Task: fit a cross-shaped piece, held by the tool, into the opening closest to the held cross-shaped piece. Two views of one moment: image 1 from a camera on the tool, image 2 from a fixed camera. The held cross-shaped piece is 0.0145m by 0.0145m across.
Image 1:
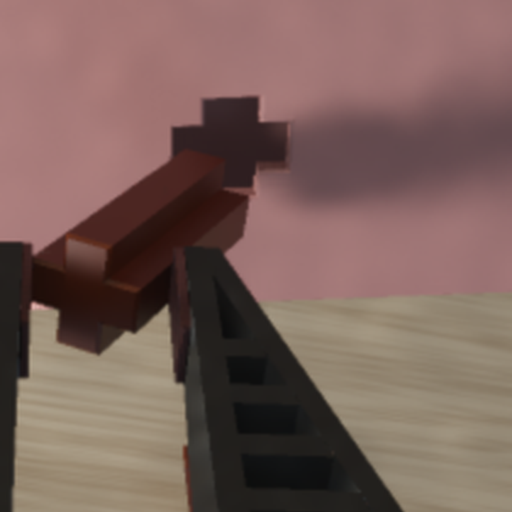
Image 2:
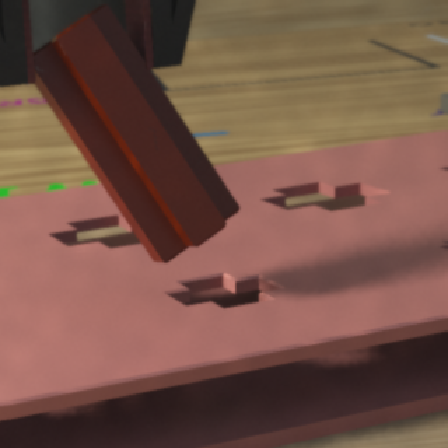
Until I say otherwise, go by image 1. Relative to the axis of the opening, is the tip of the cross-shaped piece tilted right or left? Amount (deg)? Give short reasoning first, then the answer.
Tip at [199, 202]
30 mm back along its center line: [107, 275]
If it were straight, that would be at [215, 343]
The difference has a component of 96.3 px left
At about 8.11 px/mm, that's 96.3 / 8.11 = 11.9 mm
Its tail end leans asin(11.9 / 30) = 23° that way, so its tip points right
=> 23 degrees right
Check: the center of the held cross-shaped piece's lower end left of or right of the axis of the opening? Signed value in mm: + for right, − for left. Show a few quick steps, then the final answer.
Tip at [199, 202], opening at [230, 149]
Gap along the axis ≈ 9.9 mm
Pushed straight in, it lands at [194, 163]
Its miss has a component of 37.5 px left
Scale that way ≈ 7.05 px/mm
Offset = 37.5 / 7.05 = 5.3 mm
=> -5.3
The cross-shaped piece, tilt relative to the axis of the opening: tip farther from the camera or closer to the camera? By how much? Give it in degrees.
21 degrees farther
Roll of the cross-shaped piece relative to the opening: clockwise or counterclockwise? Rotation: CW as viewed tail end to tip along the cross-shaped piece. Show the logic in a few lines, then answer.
Across its tip, its midline runs from [154, 191] to [244, 214]
Matched to the opening, that would run from [154, 195] to [245, 210]
So it's rolled about 5° clockwise
=> clockwise
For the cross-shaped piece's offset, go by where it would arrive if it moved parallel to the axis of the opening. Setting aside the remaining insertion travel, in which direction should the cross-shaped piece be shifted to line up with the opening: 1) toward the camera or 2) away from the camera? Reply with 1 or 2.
1
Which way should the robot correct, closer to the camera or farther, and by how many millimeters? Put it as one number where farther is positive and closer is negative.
-1.3 mm
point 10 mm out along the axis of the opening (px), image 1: [236, 189]
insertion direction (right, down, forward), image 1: [0.03, -0.70, 0.71]
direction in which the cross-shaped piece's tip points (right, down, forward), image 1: [0.48, -0.43, 0.77]
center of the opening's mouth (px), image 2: [223, 289]
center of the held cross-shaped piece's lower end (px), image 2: [198, 237]
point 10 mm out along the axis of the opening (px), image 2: [222, 228]
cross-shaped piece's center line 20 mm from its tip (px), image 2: [126, 129]
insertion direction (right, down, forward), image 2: [0.09, 0.94, 0.32]
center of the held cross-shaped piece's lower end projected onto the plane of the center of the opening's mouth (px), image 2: [200, 298]
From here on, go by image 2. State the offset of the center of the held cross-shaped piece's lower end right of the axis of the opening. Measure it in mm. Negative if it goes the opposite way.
-3.7
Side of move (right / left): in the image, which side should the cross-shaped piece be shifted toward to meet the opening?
Right
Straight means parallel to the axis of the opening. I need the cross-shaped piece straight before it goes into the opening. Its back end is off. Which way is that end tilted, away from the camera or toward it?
Away from the camera.
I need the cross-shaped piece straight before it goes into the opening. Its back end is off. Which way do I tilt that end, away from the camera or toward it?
Toward the camera.
